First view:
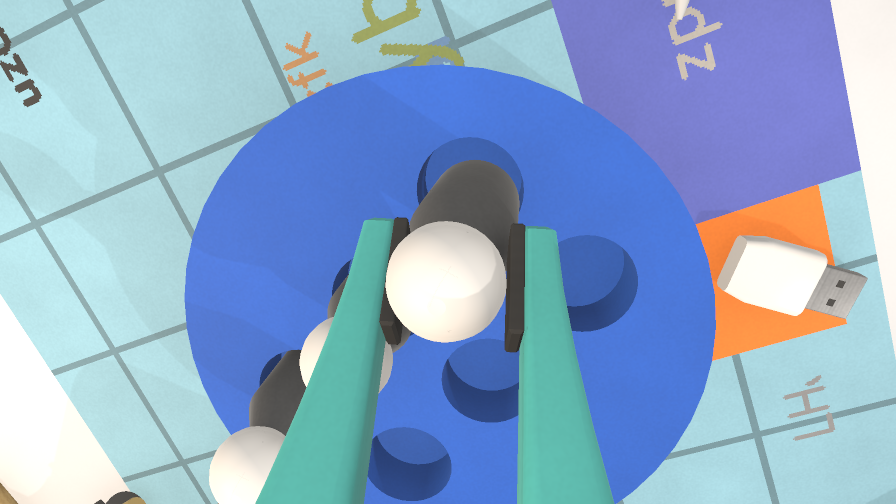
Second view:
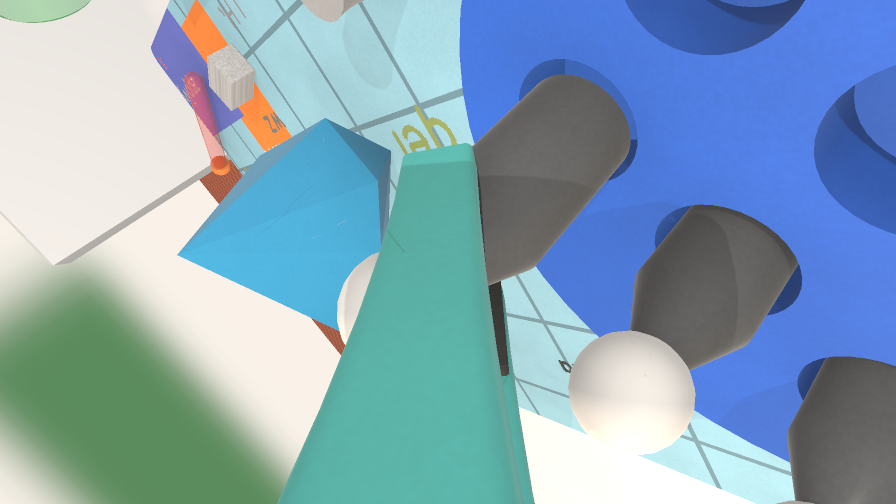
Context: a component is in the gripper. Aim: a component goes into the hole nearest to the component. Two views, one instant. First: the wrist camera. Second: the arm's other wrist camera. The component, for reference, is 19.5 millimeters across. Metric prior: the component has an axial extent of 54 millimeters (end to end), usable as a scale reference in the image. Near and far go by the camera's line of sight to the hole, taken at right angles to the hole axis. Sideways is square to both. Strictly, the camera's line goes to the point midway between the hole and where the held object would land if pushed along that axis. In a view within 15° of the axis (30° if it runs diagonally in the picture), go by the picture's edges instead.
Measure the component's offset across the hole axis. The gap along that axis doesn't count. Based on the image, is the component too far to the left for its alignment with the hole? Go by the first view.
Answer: No
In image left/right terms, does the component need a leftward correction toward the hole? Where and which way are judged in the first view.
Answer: Yes
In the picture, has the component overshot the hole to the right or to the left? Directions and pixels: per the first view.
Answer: It has overshot to the right.
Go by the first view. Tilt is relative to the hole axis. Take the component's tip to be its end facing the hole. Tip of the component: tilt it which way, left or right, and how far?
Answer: 3° to the left
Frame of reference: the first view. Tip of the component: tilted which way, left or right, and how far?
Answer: 3° to the right
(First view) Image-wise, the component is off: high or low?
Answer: Low
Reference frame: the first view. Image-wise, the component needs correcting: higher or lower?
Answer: Higher
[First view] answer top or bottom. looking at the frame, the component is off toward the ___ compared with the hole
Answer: bottom
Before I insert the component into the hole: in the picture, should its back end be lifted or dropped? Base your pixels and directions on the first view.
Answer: Lifted
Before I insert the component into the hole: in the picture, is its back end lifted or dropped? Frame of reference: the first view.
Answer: Dropped
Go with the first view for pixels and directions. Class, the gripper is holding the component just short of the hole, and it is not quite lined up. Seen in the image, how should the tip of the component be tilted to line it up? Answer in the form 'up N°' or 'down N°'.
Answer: down 2°
